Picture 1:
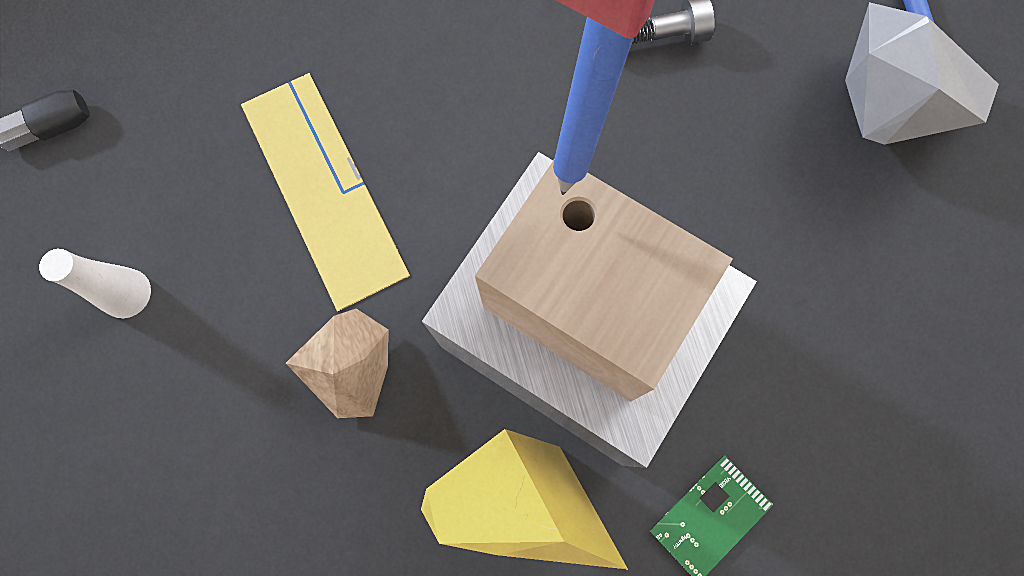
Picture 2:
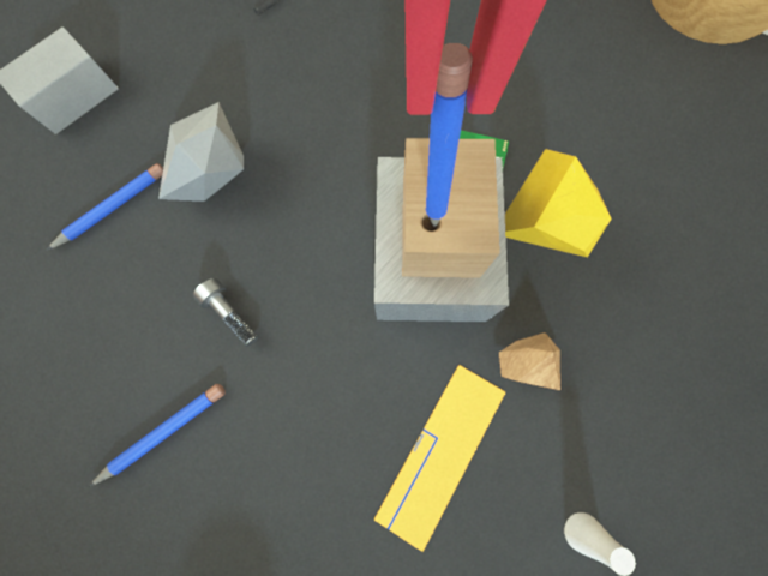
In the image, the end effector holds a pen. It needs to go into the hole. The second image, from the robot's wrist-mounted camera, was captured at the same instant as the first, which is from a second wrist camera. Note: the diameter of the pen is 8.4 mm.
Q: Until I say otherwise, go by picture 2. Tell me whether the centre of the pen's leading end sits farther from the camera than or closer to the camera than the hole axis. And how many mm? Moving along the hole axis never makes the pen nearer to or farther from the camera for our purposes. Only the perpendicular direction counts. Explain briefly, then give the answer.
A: Picture 2: leading end at (434, 225), hole at (431, 221)
Picture 1: leading end at (562, 193), hole at (578, 214)
Let g be the gap along the axis, d the offset away from picture 2's camera, and s the offset to the right in picture 2
s ≈ 1.7 mm
In picture 2 it looks -1.5 mm out along the axis: 0.38 g + 0.93 d - 0.01 s = -1.5
In picture 1 it looks 4.5 mm out along the axis: 0.34 g - 0.53 d - 0.78 s = 4.5
Solving: g = 8.9 mm, d = -5.3 mm
Final answer: closer, 5.3 mm
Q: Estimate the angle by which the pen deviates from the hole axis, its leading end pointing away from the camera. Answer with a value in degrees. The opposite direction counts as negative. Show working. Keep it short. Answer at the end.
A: If it were straight, the pen would be seen about 22° from end-on
It's seen about 23° from end-on
Its rear end leans 23 - 22 = 1° farther from the camera, so its leading end points closer to the camera
Final answer: -1
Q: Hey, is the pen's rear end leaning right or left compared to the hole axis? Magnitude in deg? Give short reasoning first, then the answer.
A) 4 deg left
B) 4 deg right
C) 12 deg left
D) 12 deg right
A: Leading end at (434, 225)
50 mm back along its center line: (441, 163)
If it were straight, that would be at (450, 168)
The difference has a component of 10.0 px left
At about 3.16 px/mm, that's 10.0 / 3.16 = 3.2 mm
Its rear end leans asin(3.2 / 50) = 4° that way, so its leading end points right
Final answer: A
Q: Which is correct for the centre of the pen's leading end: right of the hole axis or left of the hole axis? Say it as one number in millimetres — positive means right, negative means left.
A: 1.7
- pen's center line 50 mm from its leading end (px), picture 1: (591, 95)
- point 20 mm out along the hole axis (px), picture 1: (584, 187)
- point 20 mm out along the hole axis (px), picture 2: (436, 203)
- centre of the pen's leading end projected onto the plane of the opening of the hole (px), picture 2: (432, 233)
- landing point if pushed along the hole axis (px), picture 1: (561, 205)
